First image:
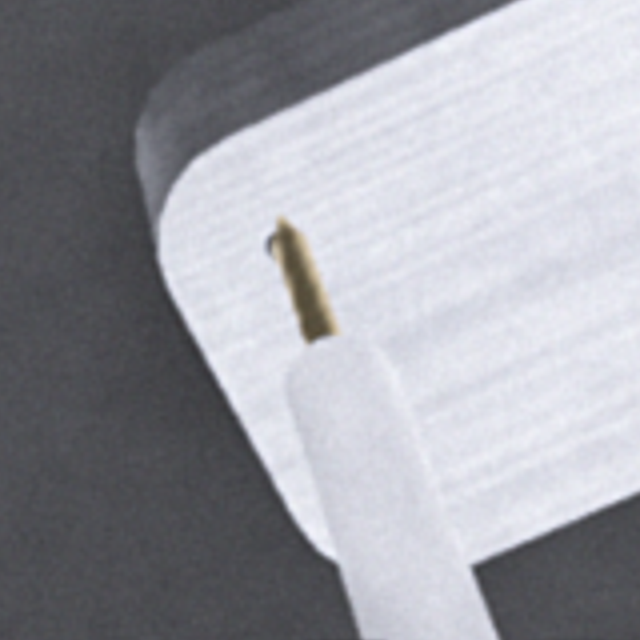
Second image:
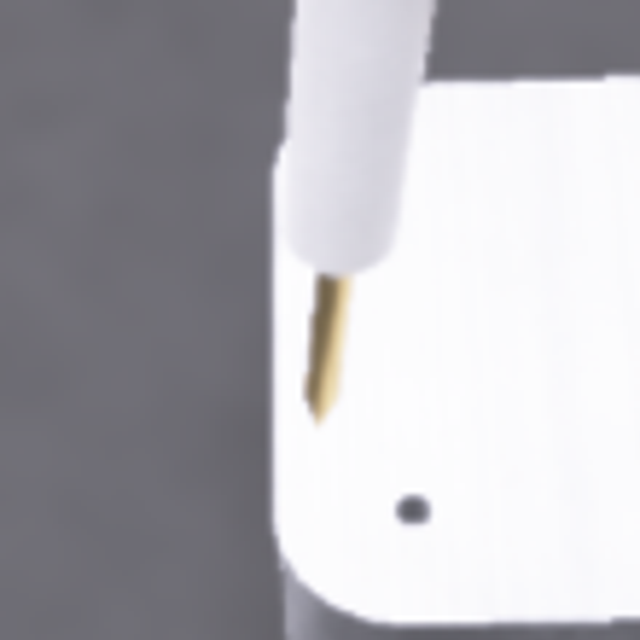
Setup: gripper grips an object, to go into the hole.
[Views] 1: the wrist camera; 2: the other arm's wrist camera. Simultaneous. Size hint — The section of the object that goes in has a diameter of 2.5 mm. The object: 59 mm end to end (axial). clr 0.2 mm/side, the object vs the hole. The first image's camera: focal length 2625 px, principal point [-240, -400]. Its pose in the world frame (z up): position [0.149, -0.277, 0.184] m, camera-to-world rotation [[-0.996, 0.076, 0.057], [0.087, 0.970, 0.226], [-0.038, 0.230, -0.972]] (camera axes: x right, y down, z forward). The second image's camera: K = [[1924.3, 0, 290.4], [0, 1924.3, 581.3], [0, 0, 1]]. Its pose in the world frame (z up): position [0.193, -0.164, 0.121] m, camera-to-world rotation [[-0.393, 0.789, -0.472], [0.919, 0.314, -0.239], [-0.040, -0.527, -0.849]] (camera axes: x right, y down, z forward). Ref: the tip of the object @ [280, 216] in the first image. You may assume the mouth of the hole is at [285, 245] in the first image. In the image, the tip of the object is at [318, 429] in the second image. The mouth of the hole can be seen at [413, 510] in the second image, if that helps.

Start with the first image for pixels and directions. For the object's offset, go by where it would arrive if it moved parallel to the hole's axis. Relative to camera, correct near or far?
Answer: Far
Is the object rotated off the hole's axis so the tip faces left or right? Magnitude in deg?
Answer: 0.4° left
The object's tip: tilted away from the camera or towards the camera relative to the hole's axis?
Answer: Towards
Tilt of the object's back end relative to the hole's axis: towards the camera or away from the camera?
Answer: Away
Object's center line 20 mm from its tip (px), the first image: [344, 397]
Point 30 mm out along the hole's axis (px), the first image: [365, 486]
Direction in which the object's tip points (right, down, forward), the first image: [0.00, -0.31, 0.95]
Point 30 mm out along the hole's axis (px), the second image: [421, 192]
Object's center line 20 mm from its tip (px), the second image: [341, 212]
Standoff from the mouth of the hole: 7.5 mm
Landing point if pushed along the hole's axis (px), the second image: [321, 497]
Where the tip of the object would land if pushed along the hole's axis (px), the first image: [263, 166]
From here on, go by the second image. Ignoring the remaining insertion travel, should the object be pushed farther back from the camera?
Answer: No.
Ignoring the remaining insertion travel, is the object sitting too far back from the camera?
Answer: Yes.
